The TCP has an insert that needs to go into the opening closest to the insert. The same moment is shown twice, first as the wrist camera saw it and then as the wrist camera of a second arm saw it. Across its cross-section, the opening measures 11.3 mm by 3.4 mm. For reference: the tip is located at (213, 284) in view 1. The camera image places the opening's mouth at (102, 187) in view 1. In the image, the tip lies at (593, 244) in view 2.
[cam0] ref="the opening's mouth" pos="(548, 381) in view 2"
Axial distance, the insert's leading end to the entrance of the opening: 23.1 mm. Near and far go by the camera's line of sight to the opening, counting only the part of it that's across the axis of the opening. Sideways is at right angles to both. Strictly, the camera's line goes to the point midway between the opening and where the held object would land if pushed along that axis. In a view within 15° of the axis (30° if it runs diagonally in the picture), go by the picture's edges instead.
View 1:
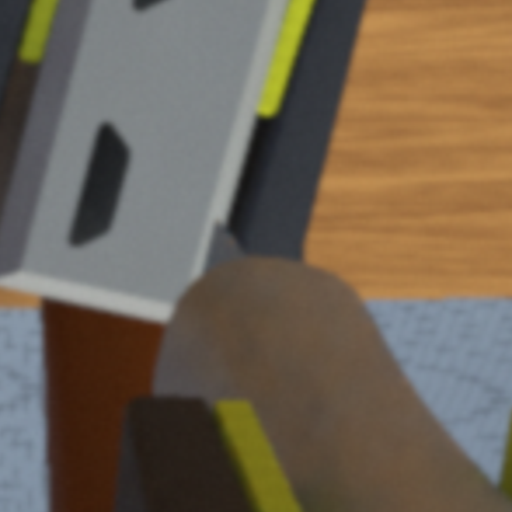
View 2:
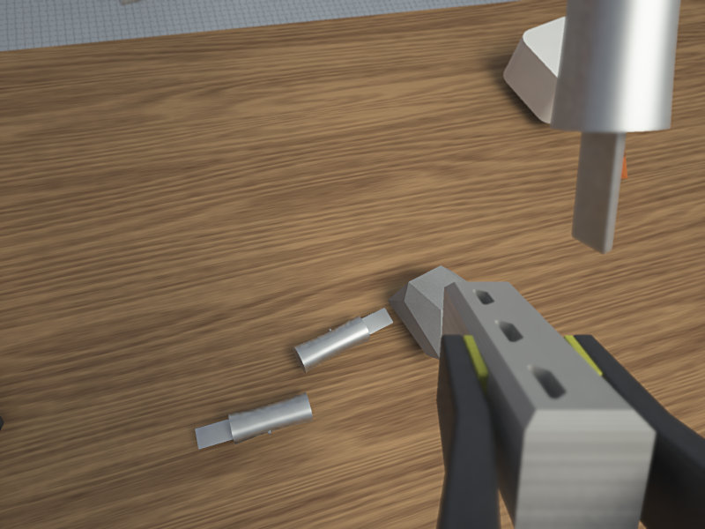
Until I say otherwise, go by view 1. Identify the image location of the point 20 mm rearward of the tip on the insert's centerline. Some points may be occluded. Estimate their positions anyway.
(274, 384)
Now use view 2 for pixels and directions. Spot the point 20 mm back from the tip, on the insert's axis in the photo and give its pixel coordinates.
(609, 104)
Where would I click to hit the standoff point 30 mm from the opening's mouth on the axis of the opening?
(569, 197)
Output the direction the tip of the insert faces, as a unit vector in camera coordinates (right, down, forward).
[0.04, 0.95, 0.31]
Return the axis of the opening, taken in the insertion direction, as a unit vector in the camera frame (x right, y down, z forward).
[0.00, 0.96, 0.27]
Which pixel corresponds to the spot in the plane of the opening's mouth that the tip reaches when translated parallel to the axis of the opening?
(575, 383)
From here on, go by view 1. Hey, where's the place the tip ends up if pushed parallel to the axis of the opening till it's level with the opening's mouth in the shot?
(146, 206)
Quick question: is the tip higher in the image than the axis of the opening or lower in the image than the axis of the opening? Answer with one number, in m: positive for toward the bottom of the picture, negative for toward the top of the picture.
0.002
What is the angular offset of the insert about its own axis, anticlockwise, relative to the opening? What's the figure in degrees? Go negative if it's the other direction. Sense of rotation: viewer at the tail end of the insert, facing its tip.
2
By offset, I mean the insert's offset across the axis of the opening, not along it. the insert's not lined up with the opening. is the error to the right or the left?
to the right
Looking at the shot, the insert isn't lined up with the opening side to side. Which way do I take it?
Left
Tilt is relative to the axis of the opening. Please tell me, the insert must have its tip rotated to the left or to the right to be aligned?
To the left.
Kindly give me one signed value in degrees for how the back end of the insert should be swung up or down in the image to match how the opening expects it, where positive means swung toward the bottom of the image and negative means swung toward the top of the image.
-2°
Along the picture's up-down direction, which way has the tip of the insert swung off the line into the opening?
Upward
